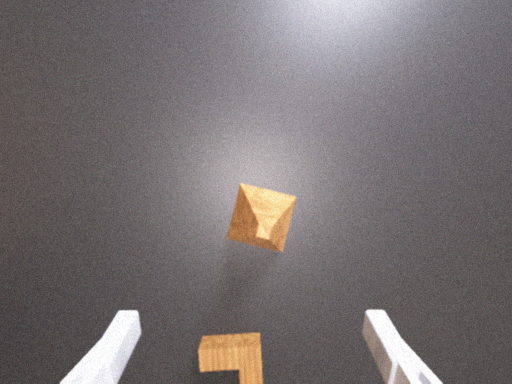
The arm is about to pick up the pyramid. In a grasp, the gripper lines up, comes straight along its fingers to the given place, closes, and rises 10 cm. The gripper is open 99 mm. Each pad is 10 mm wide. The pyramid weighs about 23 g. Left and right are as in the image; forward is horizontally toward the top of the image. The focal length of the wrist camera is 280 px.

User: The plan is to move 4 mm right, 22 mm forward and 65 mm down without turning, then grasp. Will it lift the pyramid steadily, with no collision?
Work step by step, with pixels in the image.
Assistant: Open fingertips: (185, 239) and (332, 239)
Their height above the table: 25 mm
Way in: clear.
The fingers overlap it by 13 mm from their tips.
Width at the pads: 25 mm
Once gripped, the pads press on it about 25° from head-on.
Weight: about 23 g
Center of mass: (262, 221)
The pads can hold that.
Answer: Yes.
